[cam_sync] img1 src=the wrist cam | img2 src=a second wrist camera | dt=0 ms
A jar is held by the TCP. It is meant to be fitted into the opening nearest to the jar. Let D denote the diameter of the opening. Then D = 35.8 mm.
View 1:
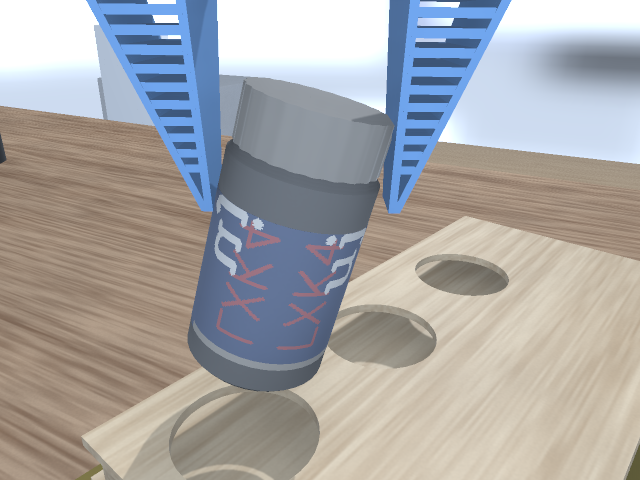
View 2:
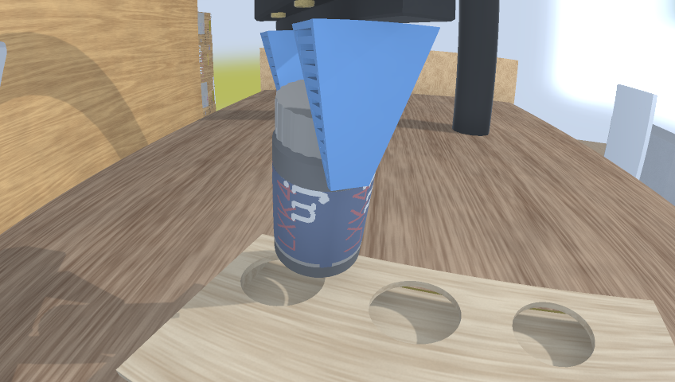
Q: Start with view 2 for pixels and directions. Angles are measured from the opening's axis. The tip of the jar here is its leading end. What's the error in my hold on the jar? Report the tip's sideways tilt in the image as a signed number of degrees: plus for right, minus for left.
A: -3°
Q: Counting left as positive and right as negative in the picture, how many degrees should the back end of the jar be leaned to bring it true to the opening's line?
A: 3°
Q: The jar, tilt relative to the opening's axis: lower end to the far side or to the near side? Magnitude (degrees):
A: far side, 14°
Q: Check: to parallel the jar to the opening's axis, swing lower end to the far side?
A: no
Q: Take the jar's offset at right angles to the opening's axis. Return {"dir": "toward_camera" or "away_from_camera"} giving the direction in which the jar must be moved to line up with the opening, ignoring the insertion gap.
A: {"dir": "toward_camera"}
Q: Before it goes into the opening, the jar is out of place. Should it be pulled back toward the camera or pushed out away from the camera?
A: Pulled back
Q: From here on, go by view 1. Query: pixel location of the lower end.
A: (254, 350)
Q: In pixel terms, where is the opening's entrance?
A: (245, 431)
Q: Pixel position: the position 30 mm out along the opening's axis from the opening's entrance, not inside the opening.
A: (239, 325)
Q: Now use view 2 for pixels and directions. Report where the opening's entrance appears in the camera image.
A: (282, 277)
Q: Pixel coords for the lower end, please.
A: (316, 247)
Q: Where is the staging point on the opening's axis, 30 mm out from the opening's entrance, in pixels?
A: (277, 214)
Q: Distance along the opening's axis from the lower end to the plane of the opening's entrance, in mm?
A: 13 mm
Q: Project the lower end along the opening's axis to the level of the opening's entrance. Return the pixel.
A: (317, 272)
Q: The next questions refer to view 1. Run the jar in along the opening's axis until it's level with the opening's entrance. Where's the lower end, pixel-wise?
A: (256, 389)
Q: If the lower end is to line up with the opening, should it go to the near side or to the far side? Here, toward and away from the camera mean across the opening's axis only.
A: near side
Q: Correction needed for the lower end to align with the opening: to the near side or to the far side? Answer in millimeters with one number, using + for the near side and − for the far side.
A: 15
